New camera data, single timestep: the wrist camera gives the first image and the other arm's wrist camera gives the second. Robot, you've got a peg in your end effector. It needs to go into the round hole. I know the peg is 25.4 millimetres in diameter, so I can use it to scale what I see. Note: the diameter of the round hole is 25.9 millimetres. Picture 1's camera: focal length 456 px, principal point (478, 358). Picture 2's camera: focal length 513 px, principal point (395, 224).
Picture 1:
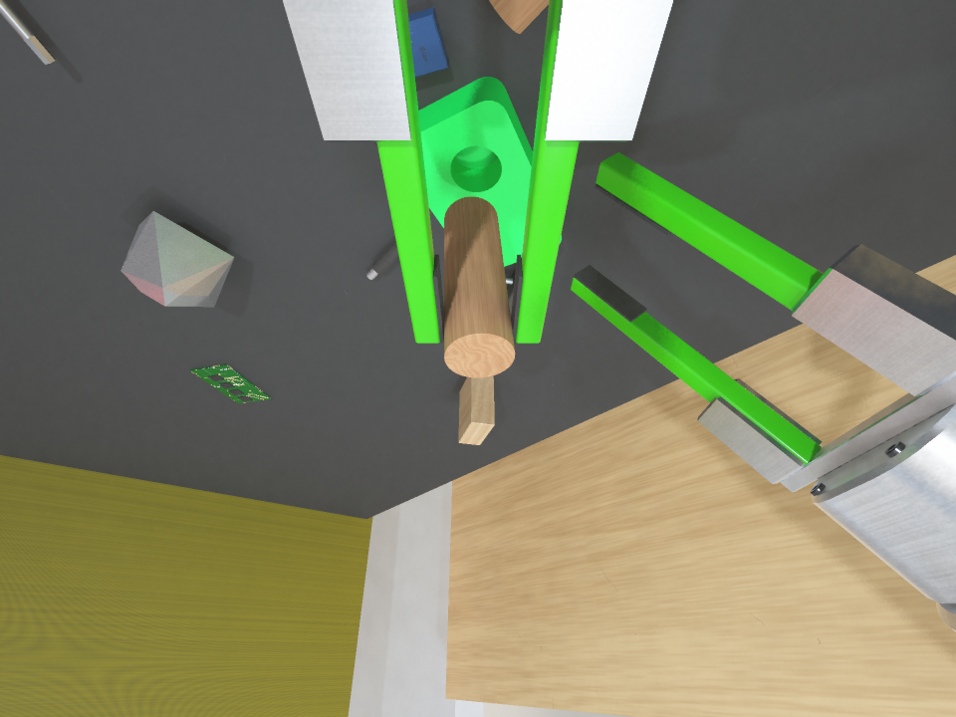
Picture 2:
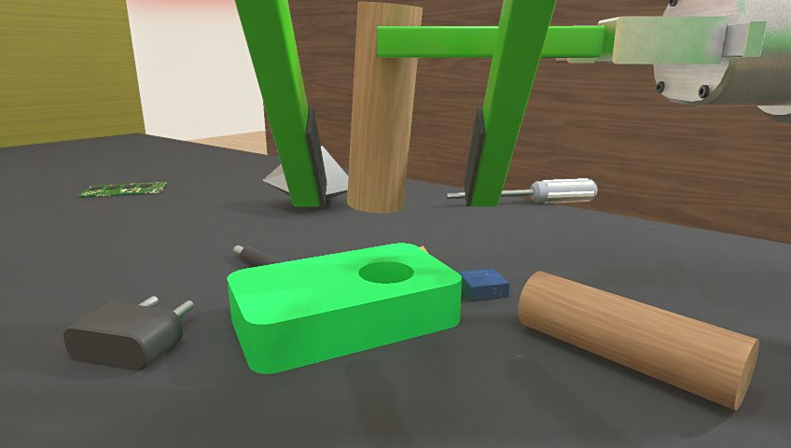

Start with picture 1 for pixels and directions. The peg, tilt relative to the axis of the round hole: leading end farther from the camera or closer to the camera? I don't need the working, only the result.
farther
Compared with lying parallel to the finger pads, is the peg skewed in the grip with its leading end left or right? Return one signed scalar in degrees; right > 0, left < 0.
-3
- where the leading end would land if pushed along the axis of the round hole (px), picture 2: (376, 270)
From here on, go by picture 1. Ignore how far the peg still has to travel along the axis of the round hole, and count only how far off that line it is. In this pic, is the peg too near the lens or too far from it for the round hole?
Too far
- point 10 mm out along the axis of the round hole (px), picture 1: (476, 182)
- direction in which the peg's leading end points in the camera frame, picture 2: [-0.09, 0.93, 0.35]
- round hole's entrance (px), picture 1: (476, 170)
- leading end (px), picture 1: (471, 220)
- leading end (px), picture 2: (375, 203)
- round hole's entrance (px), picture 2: (386, 272)
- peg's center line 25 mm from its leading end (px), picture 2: (379, 148)
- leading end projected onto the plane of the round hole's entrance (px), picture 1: (471, 178)
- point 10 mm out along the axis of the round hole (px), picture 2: (386, 251)
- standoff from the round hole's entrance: 32 mm
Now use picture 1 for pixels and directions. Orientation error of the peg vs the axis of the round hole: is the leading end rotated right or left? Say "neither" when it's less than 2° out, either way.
left
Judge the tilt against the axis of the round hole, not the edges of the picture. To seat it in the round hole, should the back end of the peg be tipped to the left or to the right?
left
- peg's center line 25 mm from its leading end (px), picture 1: (473, 254)
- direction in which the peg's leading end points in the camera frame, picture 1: [-0.05, -0.78, 0.62]
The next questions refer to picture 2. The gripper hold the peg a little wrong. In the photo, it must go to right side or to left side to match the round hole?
Right side
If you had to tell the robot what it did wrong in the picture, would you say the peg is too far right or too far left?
I'd say it's too far left.
